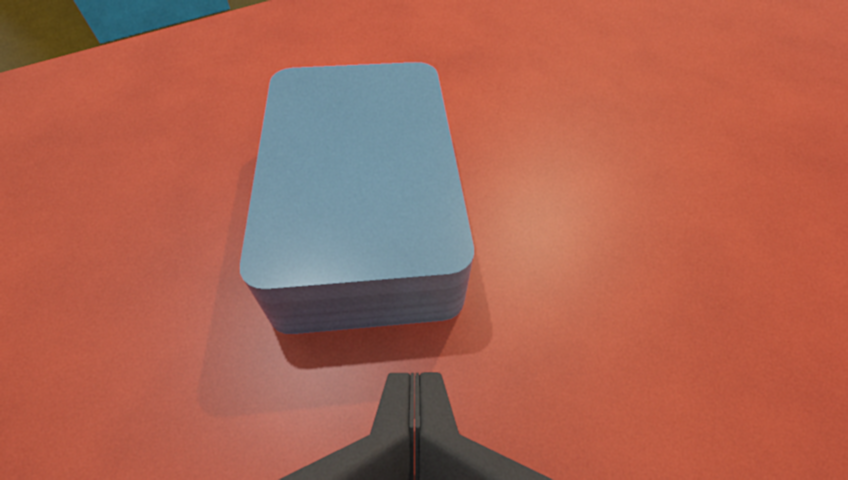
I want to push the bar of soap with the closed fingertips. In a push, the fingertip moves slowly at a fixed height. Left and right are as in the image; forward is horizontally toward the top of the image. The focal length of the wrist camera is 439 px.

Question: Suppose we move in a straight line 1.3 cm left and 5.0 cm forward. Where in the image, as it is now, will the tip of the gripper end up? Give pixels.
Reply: (372, 246)

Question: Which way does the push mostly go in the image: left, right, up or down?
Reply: up

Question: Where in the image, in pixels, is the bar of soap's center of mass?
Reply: (361, 182)

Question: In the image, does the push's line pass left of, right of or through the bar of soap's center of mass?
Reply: Through it

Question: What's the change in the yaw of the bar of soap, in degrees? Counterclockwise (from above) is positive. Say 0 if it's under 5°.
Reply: 0
